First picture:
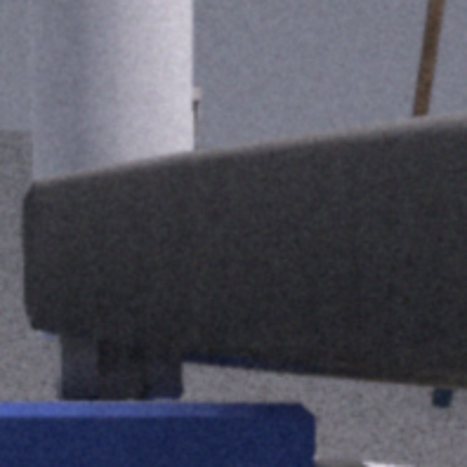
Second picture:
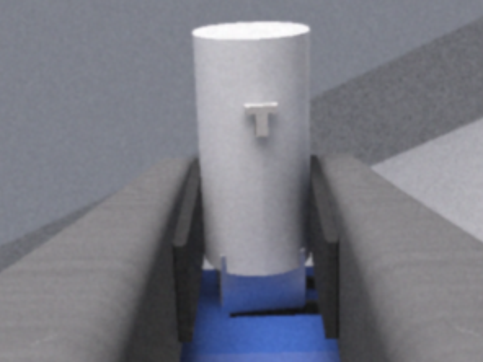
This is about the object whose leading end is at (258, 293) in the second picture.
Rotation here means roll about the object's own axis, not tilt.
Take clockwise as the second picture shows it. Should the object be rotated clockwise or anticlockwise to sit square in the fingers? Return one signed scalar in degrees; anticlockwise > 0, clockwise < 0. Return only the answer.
-8
